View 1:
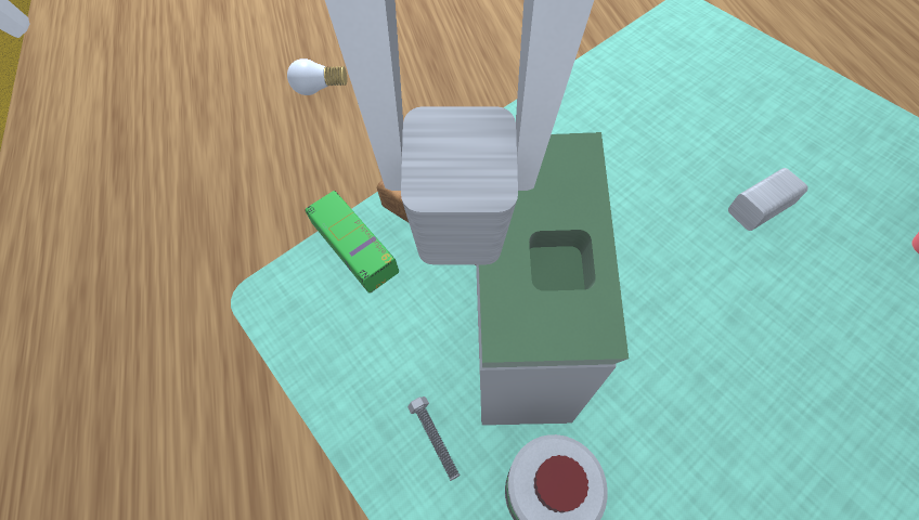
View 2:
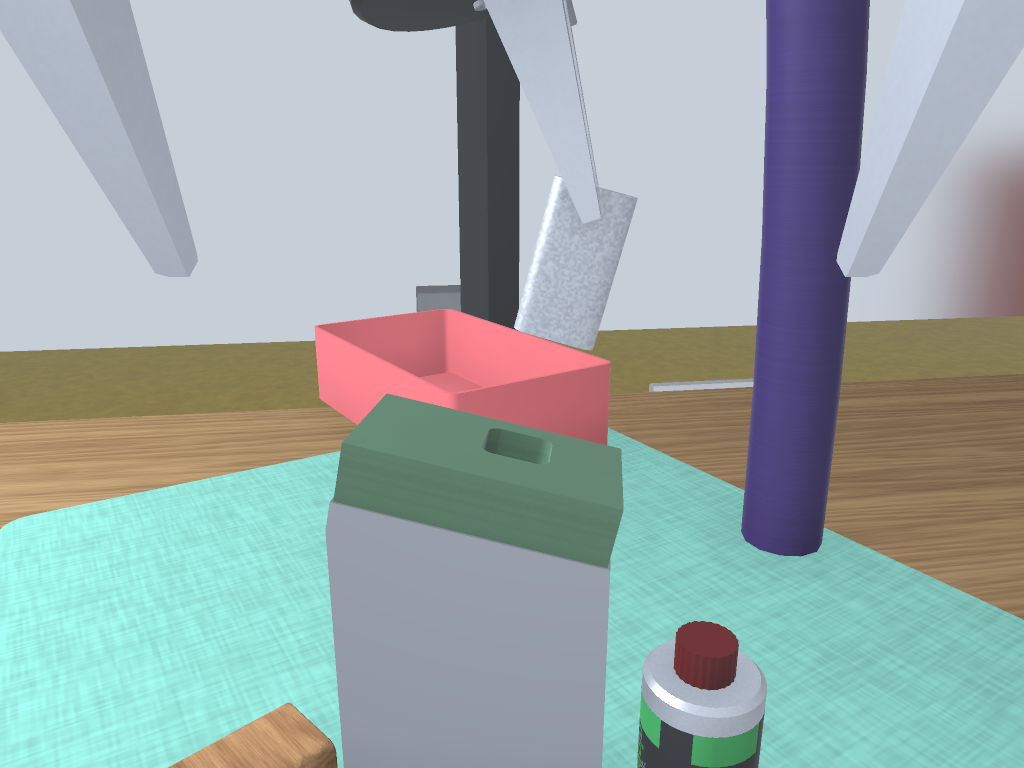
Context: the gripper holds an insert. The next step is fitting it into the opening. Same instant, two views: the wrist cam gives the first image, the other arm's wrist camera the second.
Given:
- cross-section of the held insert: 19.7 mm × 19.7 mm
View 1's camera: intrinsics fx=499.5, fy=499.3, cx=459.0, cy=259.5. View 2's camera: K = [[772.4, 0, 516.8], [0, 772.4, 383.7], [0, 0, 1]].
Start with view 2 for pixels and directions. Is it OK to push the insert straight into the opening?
No. Swing the insert's back end 3° left and 2° closer to the camera, pivoting on its tip. Shift the insert 3.2 mm left and 32.0 mm farther from the camera. Then guide it straight in.
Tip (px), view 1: (459, 225)
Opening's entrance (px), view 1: (561, 259)
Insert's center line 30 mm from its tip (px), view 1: (459, 173)
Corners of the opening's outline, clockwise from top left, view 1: (528, 231), (590, 229), (596, 289), (532, 291)
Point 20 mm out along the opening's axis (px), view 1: (572, 239)
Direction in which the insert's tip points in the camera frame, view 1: [0.00, 0.25, 0.97]
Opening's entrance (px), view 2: (518, 445)
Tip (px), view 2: (555, 333)
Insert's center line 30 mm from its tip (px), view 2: (589, 214)
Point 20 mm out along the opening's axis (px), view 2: (531, 385)
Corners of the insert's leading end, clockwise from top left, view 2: (522, 315), (594, 336), (592, 352), (512, 329)
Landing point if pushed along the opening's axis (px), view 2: (518, 492)
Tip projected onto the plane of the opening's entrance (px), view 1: (464, 274)
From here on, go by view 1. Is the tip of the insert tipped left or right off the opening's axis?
Left
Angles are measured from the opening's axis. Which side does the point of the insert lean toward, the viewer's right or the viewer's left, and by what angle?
The viewer's left, 3°
